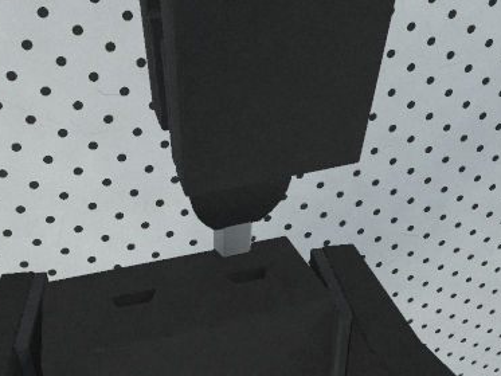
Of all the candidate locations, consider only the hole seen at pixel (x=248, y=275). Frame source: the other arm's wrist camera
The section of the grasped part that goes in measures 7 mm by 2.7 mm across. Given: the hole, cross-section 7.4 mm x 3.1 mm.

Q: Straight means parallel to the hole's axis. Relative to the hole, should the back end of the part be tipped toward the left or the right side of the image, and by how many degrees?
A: Toward the left side, 3 degrees
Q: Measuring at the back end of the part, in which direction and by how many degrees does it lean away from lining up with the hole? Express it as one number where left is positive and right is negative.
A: -3°
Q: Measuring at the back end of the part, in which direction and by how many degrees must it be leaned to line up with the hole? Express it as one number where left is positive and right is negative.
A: +3°
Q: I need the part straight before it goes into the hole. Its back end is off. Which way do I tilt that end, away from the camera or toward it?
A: Away from the camera.
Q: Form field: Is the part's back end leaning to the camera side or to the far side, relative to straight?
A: The back end leans 19° to the camera side.
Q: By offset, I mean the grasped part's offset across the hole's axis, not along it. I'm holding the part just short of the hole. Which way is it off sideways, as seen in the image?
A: Left.
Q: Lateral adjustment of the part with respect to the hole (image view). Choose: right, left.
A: Right
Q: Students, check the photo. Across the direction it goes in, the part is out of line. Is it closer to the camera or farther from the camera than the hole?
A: Farther
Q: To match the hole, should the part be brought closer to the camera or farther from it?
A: Closer
